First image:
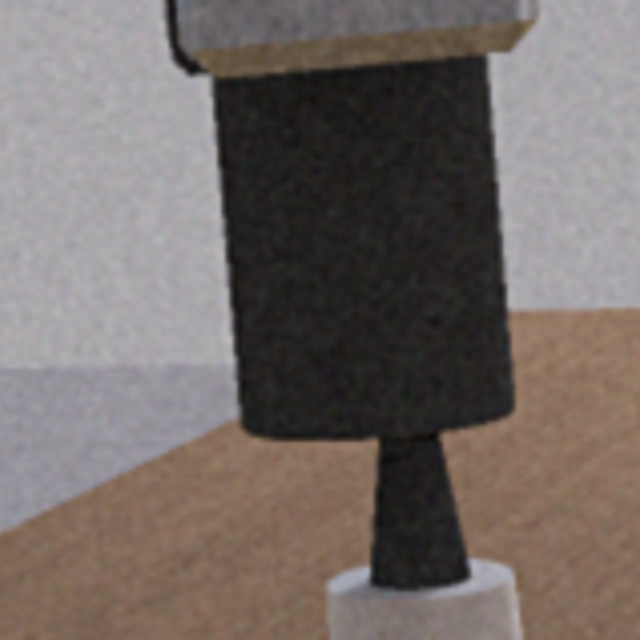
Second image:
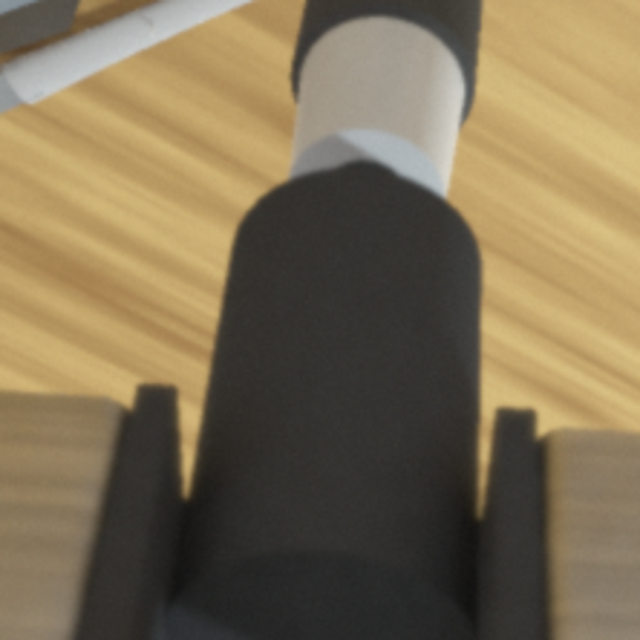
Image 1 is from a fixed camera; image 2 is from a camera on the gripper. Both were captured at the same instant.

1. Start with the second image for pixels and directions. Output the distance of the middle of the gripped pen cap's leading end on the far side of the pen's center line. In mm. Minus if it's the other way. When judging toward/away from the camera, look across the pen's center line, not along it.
-1.9

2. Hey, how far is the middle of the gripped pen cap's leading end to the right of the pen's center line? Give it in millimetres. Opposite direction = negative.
0.1

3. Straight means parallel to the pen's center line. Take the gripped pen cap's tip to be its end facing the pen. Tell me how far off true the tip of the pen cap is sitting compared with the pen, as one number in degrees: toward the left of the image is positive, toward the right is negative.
2°
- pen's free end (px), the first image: (409,436)
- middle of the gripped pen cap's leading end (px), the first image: (378,421)
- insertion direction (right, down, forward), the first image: [0.09, 0.99, 0.10]
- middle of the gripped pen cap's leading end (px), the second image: (356,265)
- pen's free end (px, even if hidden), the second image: (354,275)
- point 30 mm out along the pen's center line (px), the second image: (303,612)
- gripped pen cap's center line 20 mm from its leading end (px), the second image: (336,479)
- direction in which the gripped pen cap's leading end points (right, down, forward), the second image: [0.05, -0.72, 0.70]
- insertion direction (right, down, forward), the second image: [0.09, -0.71, 0.69]
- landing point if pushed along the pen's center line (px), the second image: (357,255)
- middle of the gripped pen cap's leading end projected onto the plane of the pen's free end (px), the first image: (379,438)

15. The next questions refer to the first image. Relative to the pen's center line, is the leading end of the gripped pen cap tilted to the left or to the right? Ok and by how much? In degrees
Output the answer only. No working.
0°
